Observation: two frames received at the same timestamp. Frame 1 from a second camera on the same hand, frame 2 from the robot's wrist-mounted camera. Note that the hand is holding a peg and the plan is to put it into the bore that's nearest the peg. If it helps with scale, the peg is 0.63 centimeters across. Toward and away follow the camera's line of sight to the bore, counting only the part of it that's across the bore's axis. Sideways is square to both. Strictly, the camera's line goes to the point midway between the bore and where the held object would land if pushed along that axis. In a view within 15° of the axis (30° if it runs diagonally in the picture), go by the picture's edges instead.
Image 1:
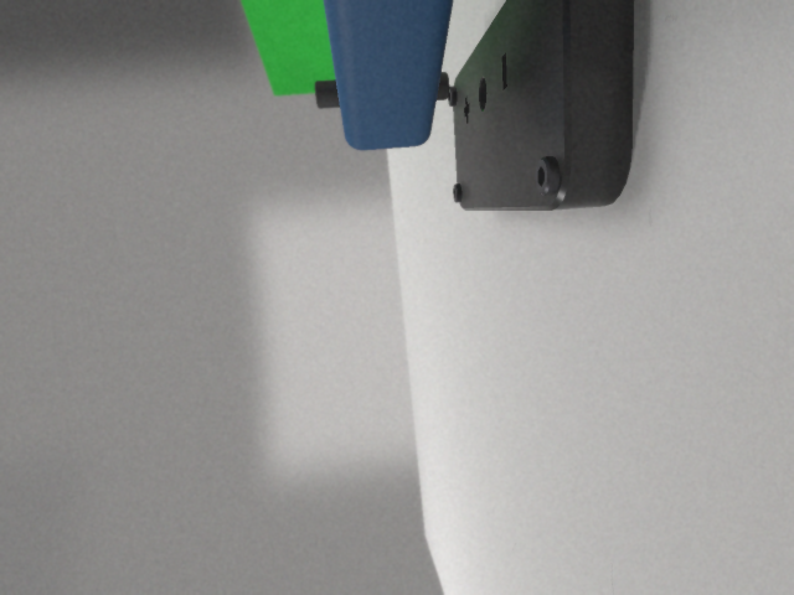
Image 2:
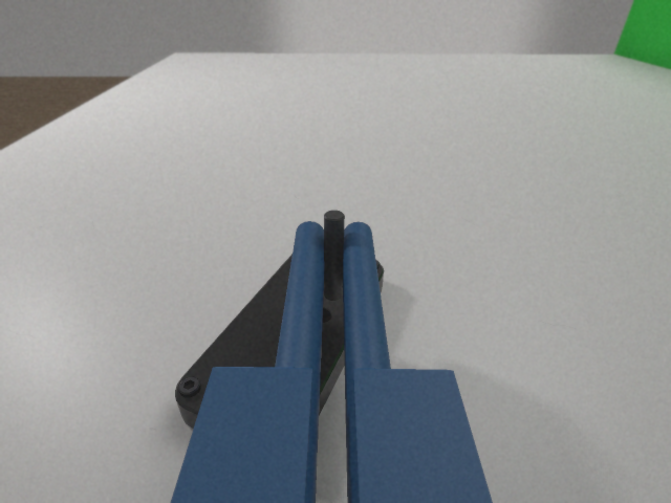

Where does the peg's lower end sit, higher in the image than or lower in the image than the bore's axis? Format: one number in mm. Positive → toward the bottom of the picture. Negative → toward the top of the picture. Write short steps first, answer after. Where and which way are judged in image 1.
Tip at (447, 85), bore at (482, 94)
Gap along the axis ≈ 7.8 mm
Pushed straight in, it lands at (479, 83)
Its miss has a component of 10.7 px toward the top of the picture
Scale that way ≈ 4.52 px/mm
Offset = 10.7 / 4.52 = 2.4 mm
=> -2.4
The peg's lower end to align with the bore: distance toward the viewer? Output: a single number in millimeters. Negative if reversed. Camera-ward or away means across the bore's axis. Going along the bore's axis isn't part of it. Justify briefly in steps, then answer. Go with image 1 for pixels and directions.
Image 1: tip at (447, 85), bore at (482, 94)
Image 2: tip at (333, 295), bore at (321, 315)
Let g be the gap along the axis, d the offset away from image 1's camera, and s the offset downward in image 1
s ≈ -2.4 mm
In image 1 it looks 8.4 mm out along the axis: 0.97 g + 0.24 d = 8.4
In image 2 it looks 4.1 mm across the axis (right is positive): 0.61 d - 0.79 s = 4.1
Solving: g = 7.8 mm, d = 3.6 mm
=> 3.6
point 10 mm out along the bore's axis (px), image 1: (440, 97)
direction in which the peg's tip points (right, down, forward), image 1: [1.00, -0.08, 0.03]
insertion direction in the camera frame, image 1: [1.00, -0.08, 0.03]
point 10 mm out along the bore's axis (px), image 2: (321, 293)
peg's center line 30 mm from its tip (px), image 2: (334, 219)
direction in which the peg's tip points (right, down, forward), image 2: [-0.01, 0.82, 0.57]
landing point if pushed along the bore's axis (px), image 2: (332, 312)
